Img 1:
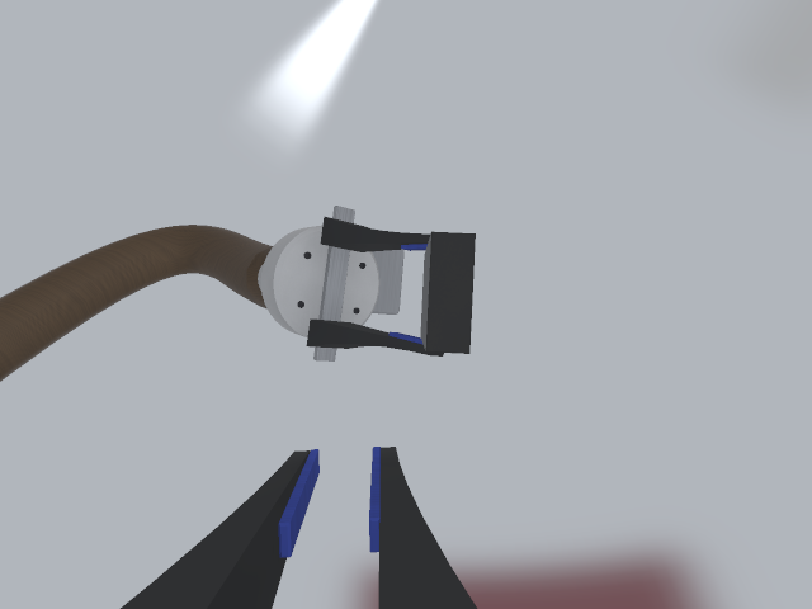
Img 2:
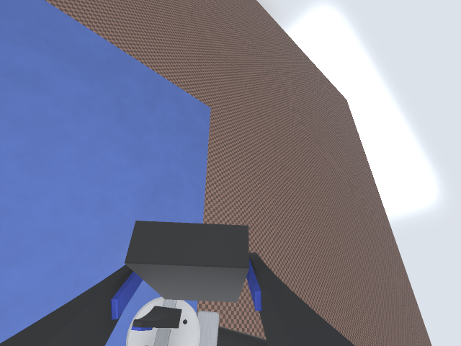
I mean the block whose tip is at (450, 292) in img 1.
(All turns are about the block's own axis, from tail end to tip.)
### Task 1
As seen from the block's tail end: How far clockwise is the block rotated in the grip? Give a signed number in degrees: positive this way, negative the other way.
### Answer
5.0
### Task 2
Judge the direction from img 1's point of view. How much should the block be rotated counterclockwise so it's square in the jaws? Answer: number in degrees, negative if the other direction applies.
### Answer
-5.0
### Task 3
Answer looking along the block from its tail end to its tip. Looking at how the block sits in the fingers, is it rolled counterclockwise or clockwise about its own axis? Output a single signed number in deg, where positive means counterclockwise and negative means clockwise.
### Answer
-5.0
